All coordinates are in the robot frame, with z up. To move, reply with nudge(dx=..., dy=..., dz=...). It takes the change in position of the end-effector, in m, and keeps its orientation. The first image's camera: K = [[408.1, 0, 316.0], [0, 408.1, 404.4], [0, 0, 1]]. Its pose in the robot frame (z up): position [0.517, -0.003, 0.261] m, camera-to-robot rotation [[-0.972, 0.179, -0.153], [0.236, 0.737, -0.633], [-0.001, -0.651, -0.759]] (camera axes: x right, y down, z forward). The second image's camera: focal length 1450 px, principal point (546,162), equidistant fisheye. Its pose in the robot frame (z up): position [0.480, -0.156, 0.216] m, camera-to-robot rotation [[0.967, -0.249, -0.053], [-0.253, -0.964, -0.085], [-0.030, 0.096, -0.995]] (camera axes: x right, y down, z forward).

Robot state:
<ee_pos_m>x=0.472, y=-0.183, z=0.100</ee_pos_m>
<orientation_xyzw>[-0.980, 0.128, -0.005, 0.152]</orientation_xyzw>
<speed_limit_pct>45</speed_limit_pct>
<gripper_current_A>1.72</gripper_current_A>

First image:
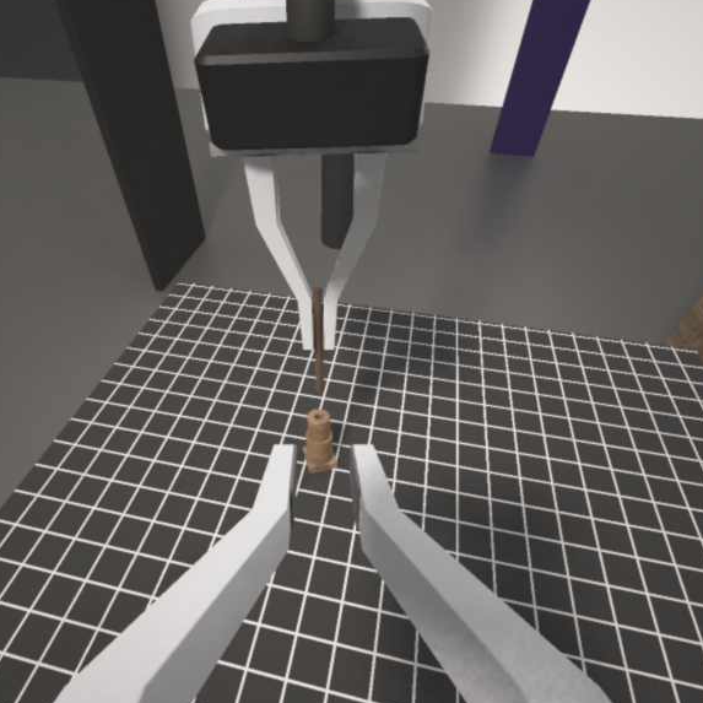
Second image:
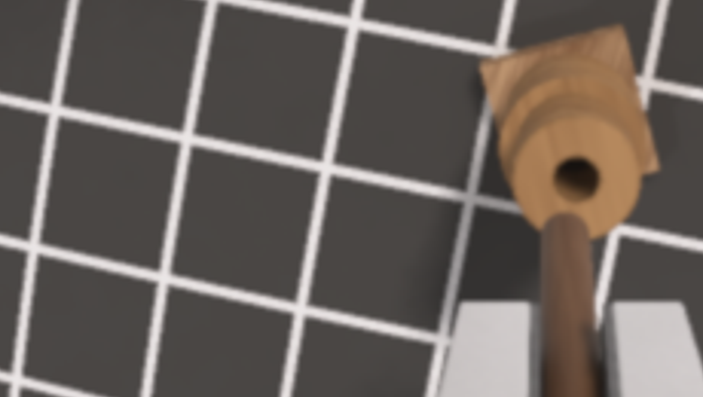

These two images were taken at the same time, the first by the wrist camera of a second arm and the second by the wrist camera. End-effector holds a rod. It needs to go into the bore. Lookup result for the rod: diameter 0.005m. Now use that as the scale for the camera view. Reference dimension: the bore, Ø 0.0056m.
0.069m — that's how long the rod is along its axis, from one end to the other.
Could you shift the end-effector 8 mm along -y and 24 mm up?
nudge(dx=0.000, dy=-0.008, dz=0.024)

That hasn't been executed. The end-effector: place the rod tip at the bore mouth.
nudge(dx=0.002, dy=0.003, dz=-0.023)
